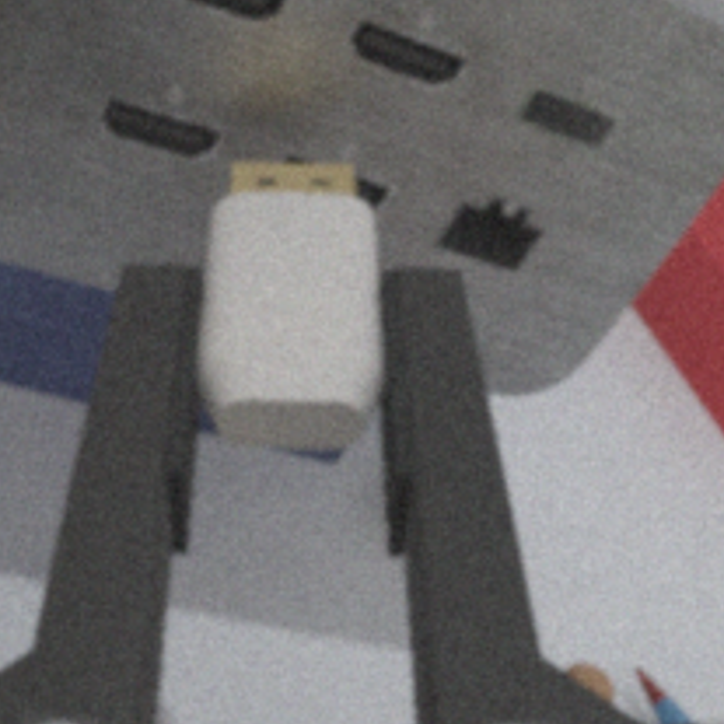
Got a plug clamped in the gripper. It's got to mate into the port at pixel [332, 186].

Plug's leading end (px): (293, 178)

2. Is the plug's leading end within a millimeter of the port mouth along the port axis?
No
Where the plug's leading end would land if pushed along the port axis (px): (287, 139)

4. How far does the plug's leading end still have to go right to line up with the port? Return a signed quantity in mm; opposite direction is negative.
4.6

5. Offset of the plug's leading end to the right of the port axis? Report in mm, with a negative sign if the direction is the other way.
-4.6

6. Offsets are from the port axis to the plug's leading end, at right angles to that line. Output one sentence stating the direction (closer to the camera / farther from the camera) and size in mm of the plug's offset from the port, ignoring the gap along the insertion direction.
The plug is 8.2 mm closer to the camera.

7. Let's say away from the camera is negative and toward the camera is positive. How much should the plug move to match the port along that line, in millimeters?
-8.2 mm

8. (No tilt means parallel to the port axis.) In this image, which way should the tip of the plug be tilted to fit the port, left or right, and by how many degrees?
Left, 5.1 degrees

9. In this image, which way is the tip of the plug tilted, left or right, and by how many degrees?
Right, 5.1 degrees

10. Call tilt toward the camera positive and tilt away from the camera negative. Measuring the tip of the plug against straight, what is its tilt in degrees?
-2.8°

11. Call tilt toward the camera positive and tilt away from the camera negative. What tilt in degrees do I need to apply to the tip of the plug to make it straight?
+2.8°

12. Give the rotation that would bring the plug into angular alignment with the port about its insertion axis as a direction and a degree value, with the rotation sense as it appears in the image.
clockwise 23.5 deg

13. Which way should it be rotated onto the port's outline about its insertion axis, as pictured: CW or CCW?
CW
